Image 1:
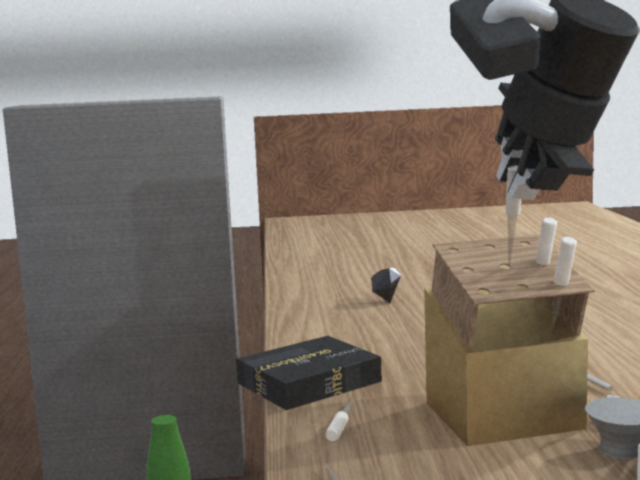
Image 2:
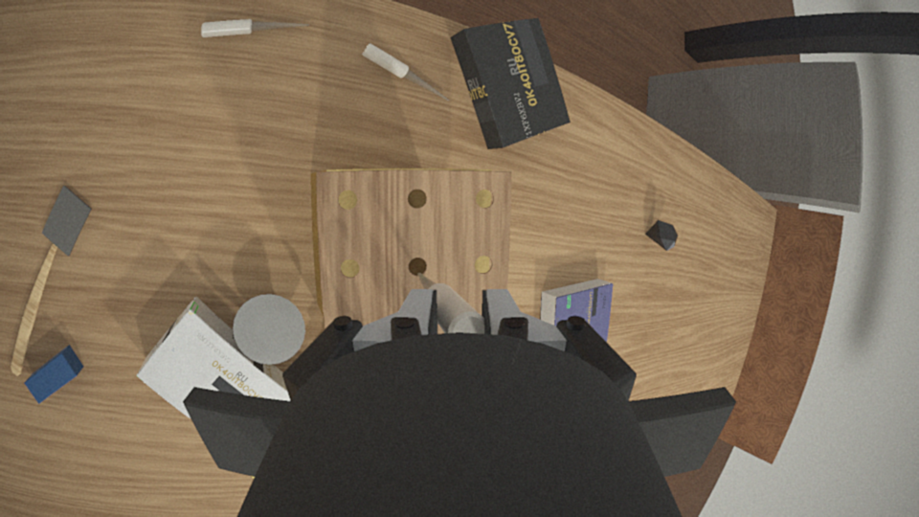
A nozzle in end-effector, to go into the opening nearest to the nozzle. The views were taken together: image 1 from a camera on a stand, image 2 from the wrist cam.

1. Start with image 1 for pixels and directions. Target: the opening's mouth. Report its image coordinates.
x=505, y=266
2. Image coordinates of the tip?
x=509, y=264
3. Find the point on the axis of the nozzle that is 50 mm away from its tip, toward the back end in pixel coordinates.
x=513, y=203
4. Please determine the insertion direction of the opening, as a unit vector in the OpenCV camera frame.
[-0.03, 0.88, 0.48]
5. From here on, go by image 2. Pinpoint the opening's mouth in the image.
x=417, y=266
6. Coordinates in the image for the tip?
x=419, y=274
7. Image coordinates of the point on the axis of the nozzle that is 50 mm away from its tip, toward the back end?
x=444, y=303
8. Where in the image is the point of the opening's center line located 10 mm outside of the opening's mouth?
x=419, y=272
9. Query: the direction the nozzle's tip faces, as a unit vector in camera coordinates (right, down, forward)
[-0.26, -0.15, 0.95]
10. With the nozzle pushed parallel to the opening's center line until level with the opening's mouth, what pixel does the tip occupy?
x=418, y=273
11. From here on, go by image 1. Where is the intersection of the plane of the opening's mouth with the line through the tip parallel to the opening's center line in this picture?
x=509, y=265
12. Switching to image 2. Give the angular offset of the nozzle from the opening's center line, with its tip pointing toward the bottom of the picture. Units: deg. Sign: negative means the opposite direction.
3
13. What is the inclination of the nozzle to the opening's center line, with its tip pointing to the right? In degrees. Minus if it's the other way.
-5
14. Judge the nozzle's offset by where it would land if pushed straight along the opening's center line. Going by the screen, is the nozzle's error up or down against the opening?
The error is down on the screen.
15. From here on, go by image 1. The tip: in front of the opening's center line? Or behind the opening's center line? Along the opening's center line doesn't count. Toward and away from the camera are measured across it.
behind
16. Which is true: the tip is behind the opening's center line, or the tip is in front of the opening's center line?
behind
